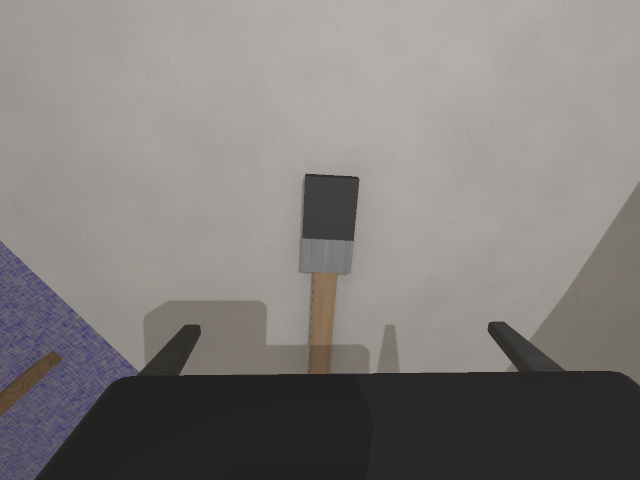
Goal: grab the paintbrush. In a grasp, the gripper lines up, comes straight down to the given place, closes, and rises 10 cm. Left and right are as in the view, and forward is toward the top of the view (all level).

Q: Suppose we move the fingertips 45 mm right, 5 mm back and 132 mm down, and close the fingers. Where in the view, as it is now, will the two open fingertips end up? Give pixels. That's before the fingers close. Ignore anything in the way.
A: [317, 234] and [464, 233]

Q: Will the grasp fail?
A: Yes

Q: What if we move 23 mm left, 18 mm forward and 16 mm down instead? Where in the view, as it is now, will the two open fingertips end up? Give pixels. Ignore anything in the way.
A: [151, 269] and [419, 266]

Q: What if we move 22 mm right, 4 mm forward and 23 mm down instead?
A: [267, 292] and [515, 290]
